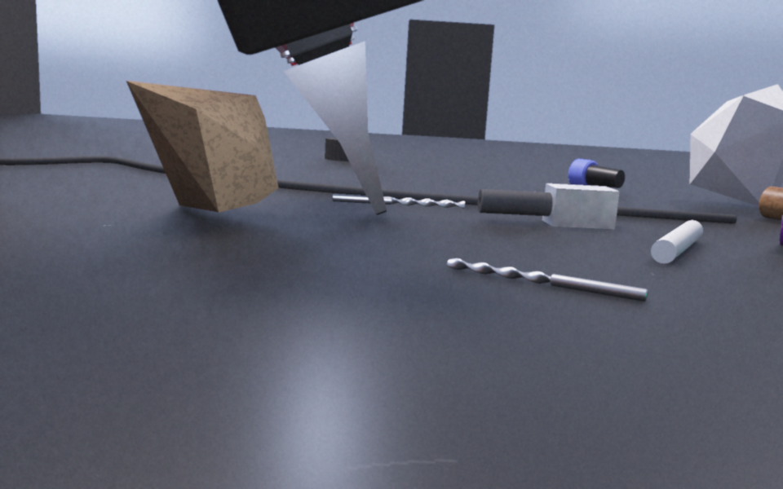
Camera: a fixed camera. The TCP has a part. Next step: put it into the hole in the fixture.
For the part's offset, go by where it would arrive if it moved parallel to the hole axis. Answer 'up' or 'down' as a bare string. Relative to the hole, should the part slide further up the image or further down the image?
up

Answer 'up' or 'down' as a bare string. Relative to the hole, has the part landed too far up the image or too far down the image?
down

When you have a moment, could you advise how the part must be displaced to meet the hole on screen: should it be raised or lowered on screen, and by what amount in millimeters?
Raised, 2.0 mm

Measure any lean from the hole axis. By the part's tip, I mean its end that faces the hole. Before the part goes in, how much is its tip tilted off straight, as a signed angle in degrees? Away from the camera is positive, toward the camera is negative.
-5°

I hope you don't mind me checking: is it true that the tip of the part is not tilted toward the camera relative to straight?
No

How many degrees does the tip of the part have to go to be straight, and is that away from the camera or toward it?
5°, away from the camera

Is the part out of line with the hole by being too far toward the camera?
Yes
